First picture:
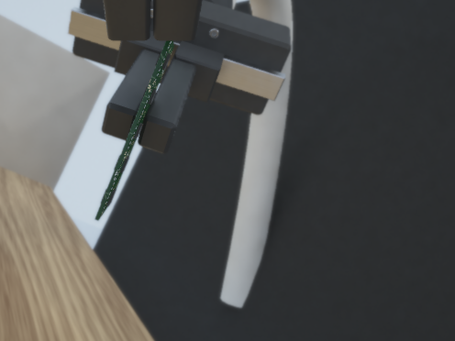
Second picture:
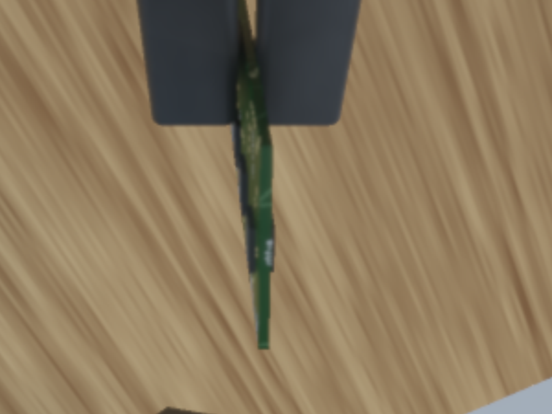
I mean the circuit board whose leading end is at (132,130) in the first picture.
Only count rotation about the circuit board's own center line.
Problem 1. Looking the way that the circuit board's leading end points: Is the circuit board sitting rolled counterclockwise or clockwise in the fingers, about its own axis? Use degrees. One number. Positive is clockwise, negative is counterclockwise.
-3.8
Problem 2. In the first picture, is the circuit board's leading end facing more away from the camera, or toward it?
Toward
